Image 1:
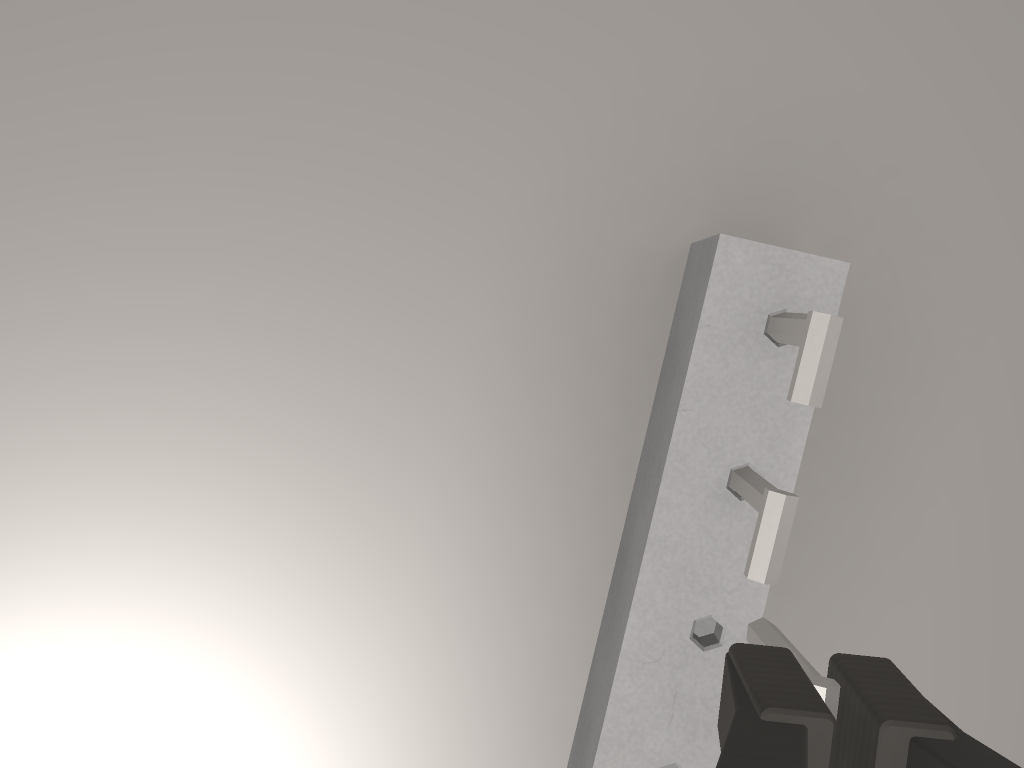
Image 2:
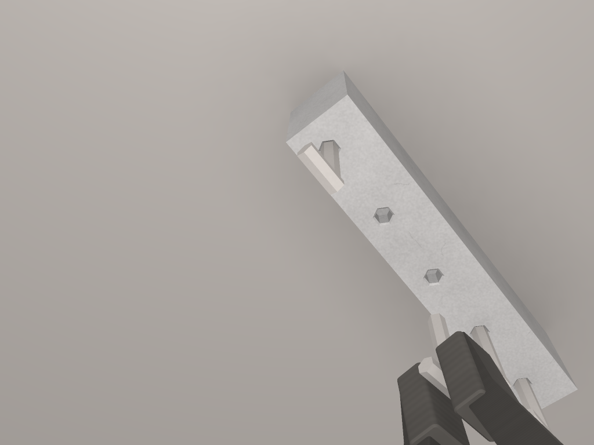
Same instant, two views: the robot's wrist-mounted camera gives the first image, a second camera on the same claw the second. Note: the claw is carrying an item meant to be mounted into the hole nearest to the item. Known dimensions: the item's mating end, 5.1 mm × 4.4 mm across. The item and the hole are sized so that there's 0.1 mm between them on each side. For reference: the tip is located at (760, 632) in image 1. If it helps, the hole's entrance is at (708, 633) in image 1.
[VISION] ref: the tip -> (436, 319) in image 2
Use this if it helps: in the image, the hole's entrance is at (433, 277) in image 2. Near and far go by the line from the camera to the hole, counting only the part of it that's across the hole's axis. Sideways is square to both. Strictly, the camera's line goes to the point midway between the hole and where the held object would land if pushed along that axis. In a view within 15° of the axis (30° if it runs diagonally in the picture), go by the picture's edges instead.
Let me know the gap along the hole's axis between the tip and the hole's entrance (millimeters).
12 mm

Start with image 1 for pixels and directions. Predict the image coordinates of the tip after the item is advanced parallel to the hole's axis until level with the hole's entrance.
(745, 610)

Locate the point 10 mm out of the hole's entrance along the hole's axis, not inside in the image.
(718, 651)

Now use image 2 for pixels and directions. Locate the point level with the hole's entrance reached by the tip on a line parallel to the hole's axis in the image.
(429, 297)

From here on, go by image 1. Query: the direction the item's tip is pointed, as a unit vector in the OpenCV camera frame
[-0.03, -0.07, 1.00]

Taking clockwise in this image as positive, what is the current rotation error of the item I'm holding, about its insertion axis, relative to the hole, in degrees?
-7°

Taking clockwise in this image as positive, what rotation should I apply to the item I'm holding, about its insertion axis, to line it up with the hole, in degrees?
+7°

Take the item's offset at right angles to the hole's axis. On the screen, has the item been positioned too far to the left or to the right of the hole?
It has been positioned too far to the right.

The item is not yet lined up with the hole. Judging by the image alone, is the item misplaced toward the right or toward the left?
Toward the right

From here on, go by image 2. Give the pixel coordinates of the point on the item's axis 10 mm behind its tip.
(441, 340)

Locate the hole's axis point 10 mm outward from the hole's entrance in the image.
(439, 294)

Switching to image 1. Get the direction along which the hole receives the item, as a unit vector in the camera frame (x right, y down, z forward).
[0.01, -0.07, 1.00]

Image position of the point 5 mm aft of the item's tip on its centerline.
(768, 642)

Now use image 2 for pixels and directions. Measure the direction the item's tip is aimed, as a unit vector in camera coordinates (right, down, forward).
[0.04, -0.45, 0.89]

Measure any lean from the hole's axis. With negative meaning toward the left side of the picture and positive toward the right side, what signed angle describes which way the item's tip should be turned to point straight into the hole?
-2°

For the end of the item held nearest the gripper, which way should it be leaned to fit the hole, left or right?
right

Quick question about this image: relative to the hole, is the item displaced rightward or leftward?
It's displaced leftward.

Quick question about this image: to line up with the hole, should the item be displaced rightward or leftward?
It should be displaced rightward.
